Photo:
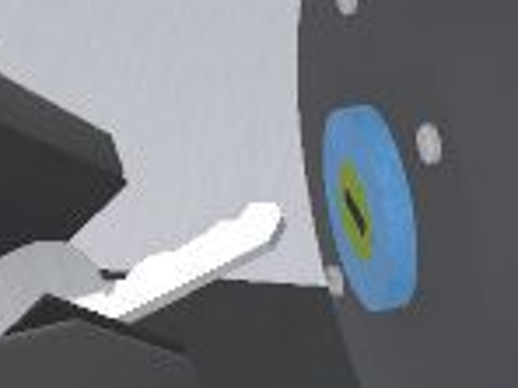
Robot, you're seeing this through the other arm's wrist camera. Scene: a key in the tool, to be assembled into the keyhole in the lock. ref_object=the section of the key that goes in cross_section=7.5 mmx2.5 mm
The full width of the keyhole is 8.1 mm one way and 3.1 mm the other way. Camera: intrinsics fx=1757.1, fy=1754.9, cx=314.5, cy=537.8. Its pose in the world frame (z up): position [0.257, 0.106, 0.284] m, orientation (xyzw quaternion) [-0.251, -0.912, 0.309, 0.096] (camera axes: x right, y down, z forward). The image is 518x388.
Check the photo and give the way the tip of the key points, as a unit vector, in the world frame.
[-0.91, 0.22, 0.36]
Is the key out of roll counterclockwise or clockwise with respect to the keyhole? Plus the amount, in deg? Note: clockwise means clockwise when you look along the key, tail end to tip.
Can't tell exactly from this view: somewhere between 22° clockwise and 6° counterclockwise. I'd look again from closer, or from another side.
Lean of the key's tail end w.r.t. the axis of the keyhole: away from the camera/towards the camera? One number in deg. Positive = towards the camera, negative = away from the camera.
-15
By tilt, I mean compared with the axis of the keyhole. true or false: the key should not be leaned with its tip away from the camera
false
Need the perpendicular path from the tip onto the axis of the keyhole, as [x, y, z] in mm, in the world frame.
[0.5, 2.0, -0.4]
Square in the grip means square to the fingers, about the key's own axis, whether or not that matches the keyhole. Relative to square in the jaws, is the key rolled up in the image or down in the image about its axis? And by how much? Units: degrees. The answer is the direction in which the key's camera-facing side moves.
Unclear from this view: probably between 20° up and 9° down. A closer look or another angle would help.
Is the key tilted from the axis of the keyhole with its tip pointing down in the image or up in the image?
up
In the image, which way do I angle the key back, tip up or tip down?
Tip down
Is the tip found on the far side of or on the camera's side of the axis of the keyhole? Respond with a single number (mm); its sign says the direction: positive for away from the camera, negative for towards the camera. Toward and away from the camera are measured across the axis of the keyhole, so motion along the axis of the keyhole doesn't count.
1.2
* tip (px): (281, 214)
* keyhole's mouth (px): (355, 212)
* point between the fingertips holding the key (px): (99, 315)
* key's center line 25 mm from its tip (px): (114, 299)
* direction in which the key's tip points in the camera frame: [0.90, -0.44, -0.09]
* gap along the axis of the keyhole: 9.6 mm
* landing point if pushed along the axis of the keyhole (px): (350, 200)
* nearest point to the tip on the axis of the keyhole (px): (286, 226)
